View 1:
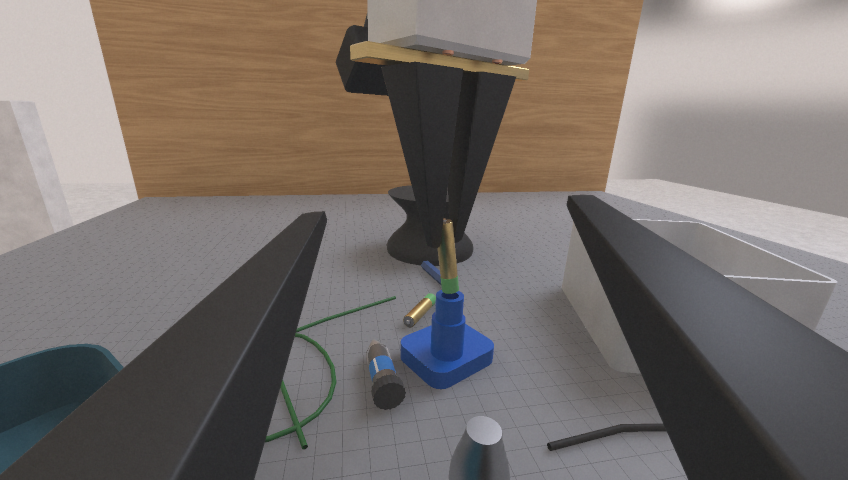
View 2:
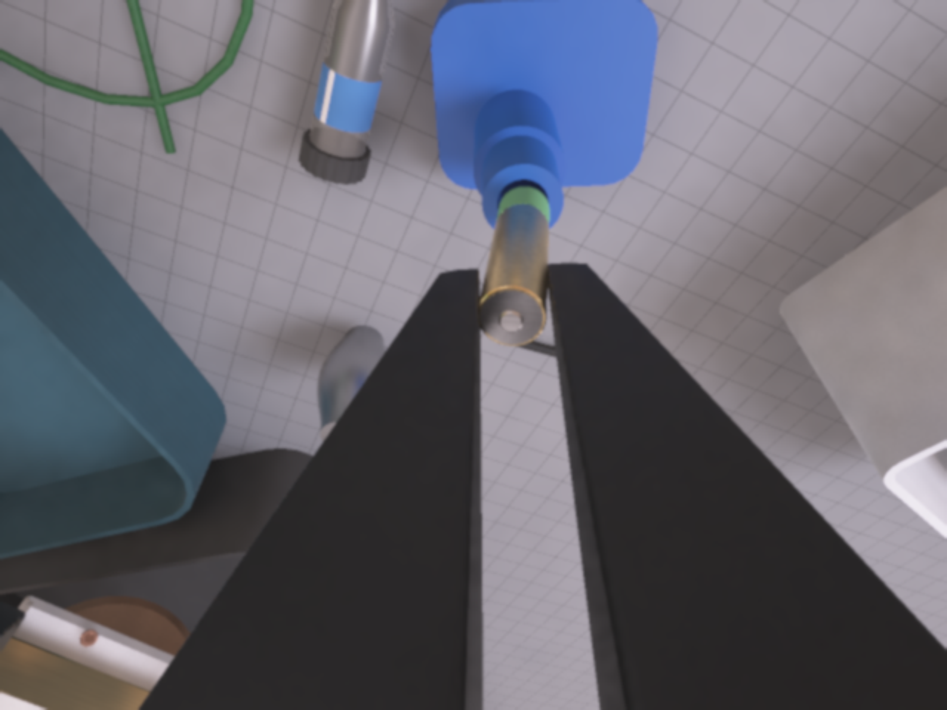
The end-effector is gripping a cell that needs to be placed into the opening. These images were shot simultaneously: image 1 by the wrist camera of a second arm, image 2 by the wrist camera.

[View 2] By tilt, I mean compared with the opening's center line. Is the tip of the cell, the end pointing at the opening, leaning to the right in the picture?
Yes
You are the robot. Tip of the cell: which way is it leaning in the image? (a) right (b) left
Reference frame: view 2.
a
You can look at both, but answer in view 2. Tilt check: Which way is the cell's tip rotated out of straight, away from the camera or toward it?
The tip is rotated 7° away from the camera.
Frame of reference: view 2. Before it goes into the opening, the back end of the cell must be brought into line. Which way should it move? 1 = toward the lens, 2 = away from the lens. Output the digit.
2
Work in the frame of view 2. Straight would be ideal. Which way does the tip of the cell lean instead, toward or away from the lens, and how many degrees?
Away from the lens, 7°
